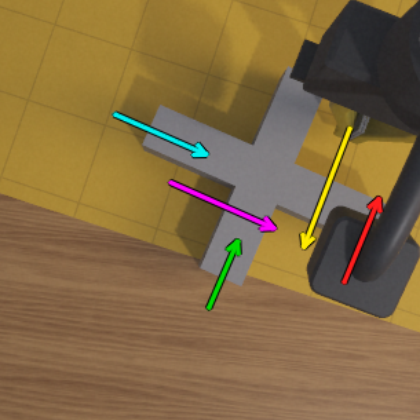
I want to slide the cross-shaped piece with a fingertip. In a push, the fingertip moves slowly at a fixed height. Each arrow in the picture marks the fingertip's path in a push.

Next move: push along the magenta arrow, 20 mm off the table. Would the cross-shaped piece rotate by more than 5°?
Yes.
